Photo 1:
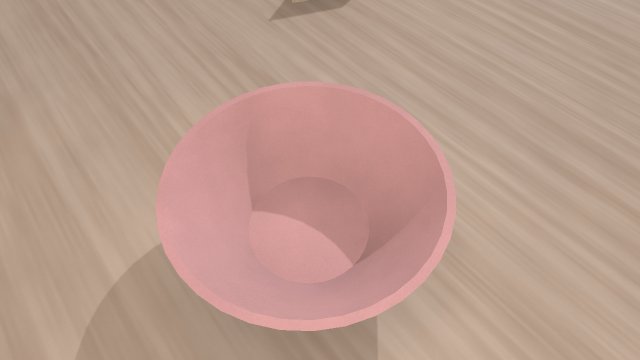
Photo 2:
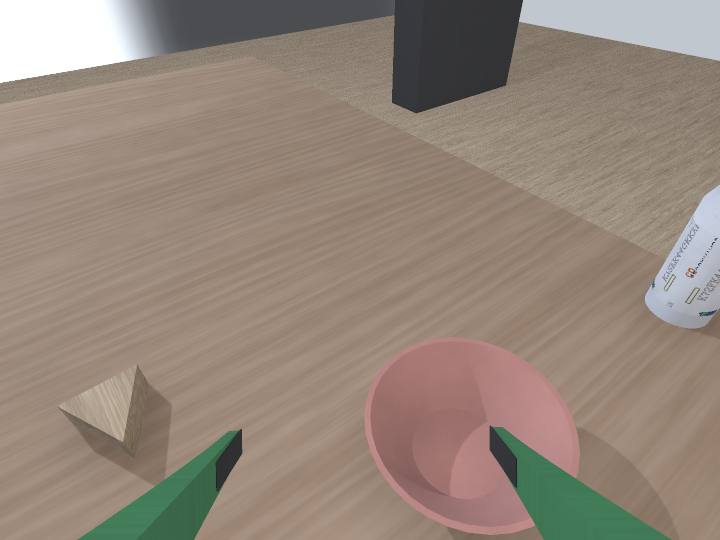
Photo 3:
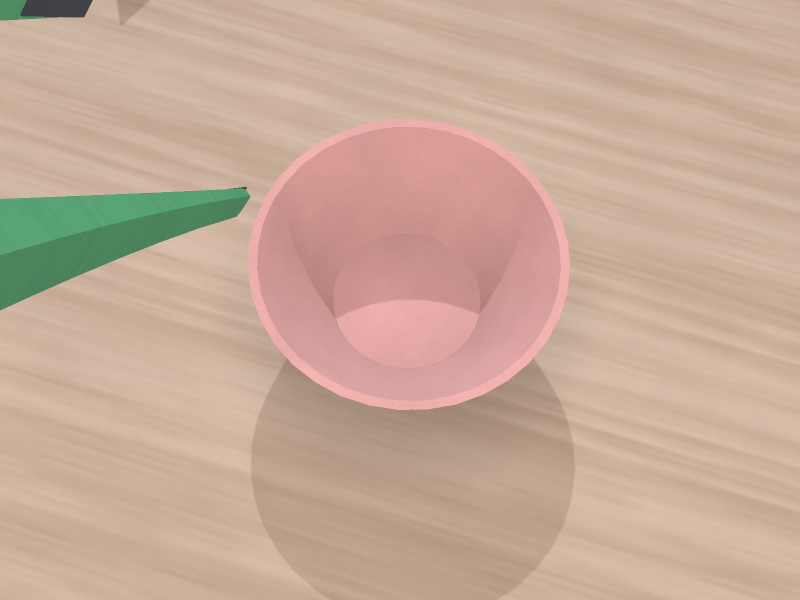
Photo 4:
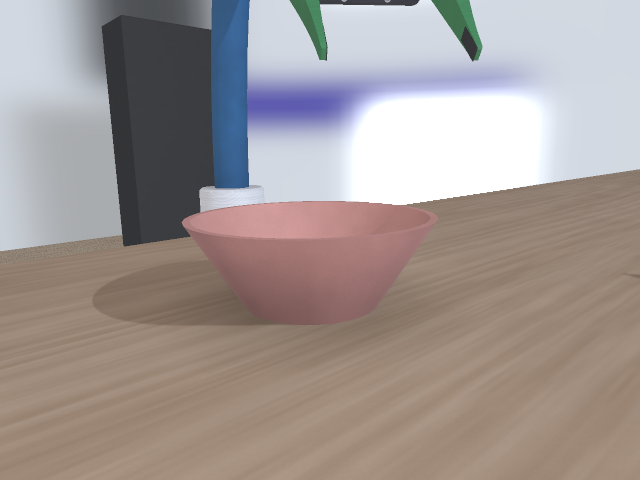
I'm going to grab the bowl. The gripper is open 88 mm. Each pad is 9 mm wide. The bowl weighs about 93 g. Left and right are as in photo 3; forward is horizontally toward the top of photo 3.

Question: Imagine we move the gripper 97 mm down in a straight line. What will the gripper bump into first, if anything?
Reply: The bowl
